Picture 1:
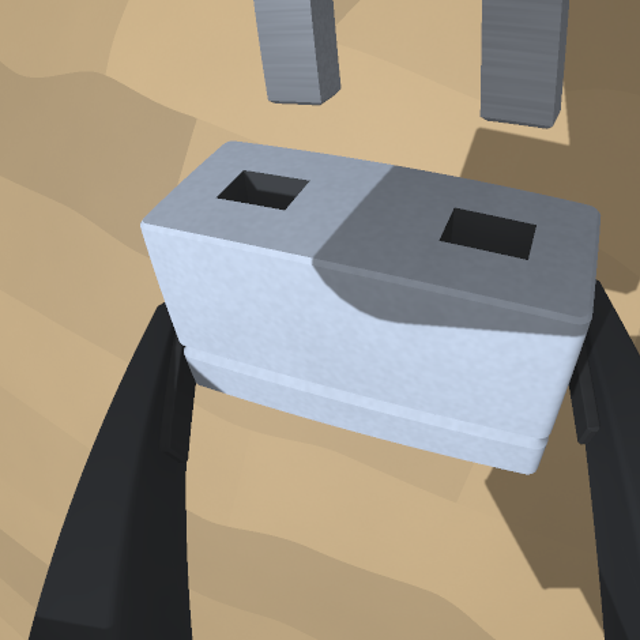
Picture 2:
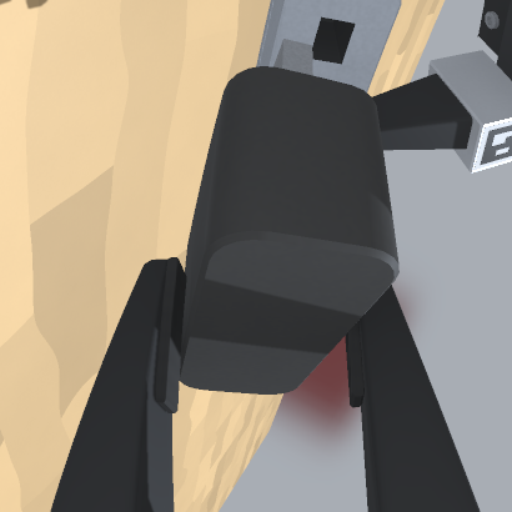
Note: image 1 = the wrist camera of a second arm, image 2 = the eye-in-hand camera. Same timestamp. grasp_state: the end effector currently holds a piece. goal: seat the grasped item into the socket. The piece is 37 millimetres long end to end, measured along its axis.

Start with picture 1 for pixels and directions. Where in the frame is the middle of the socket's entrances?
(369, 208)
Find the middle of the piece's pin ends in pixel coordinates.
(405, 105)
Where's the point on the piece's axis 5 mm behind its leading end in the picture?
(402, 55)
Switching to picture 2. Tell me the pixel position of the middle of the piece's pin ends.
(270, 112)
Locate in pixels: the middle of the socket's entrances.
(314, 97)
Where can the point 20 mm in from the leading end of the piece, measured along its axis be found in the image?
(265, 217)
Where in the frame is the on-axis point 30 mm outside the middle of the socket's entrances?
(331, 234)
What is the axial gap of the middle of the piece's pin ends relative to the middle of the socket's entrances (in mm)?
7.0
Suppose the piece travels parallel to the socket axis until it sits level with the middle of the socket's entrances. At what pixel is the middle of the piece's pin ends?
(269, 88)
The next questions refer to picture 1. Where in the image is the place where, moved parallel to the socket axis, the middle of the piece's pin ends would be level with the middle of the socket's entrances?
(402, 168)
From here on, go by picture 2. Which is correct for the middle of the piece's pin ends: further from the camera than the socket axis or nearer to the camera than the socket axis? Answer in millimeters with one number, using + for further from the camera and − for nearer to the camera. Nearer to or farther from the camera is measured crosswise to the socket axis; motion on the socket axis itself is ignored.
-2.6
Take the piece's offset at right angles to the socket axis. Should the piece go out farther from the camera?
Yes
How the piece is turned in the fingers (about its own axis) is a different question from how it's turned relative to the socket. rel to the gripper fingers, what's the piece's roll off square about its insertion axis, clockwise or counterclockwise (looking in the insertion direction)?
clockwise
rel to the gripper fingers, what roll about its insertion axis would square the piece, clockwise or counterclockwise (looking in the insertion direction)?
counterclockwise
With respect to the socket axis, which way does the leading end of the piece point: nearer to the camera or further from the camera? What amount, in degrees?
5° nearer
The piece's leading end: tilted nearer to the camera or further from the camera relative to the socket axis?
nearer
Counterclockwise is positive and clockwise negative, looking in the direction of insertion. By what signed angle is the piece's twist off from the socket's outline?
-5°
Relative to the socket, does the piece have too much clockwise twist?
Yes.
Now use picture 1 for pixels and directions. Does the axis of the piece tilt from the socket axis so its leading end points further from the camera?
no
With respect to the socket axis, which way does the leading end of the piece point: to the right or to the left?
right
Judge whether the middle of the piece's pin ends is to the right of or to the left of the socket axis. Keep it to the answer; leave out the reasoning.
right
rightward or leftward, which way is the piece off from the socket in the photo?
rightward
